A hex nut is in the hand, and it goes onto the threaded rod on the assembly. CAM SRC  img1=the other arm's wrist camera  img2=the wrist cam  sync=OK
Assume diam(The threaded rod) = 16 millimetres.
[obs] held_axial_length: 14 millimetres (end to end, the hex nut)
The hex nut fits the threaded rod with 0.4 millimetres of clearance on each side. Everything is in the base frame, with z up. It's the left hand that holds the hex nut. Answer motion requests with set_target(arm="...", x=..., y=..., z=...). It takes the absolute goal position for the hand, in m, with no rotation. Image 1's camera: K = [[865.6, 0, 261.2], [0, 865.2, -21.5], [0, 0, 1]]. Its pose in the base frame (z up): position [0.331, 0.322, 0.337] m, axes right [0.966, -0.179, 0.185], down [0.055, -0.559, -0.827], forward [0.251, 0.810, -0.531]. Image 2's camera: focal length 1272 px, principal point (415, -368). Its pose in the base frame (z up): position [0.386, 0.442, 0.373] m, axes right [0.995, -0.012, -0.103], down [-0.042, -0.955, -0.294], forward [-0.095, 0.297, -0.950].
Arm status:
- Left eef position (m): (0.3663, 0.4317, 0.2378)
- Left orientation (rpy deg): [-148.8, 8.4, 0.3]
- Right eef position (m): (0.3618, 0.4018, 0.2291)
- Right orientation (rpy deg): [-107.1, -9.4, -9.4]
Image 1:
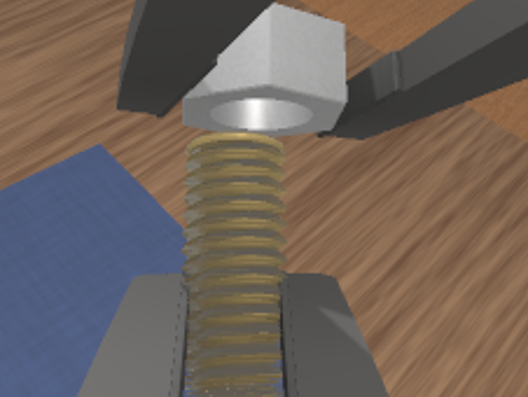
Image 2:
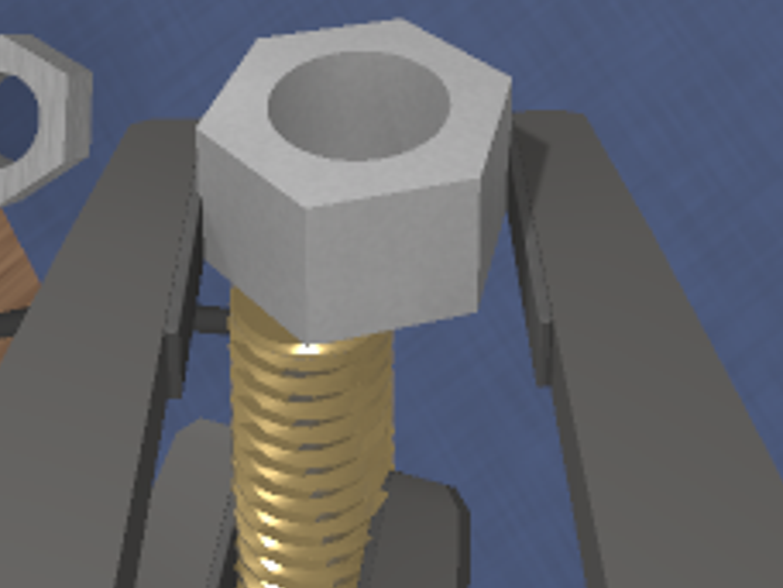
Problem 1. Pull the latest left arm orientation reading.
[-148.8, 8.4, 0.3]
